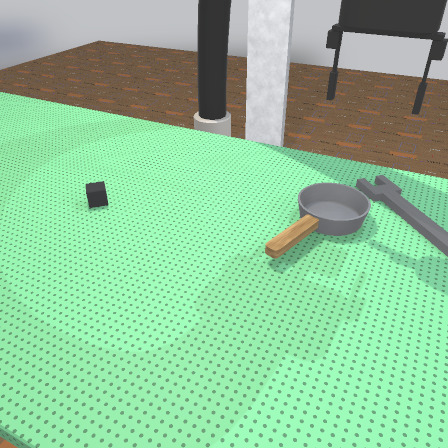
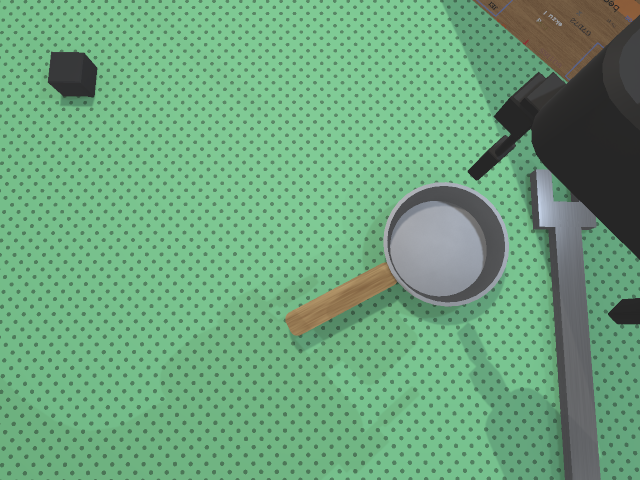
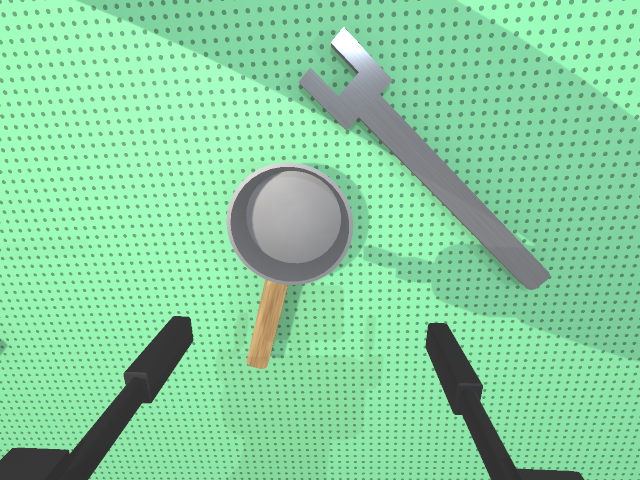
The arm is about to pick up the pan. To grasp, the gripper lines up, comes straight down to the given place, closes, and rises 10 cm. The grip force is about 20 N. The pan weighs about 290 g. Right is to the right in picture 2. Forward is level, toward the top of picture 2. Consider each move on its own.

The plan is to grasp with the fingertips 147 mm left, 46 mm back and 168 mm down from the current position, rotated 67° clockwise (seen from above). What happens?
It slips out of the fingers as they lift.

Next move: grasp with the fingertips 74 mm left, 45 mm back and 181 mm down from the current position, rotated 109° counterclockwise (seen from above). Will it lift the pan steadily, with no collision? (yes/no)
no

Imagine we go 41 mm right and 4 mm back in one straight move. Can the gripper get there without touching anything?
Yes

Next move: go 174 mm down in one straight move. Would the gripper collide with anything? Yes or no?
No
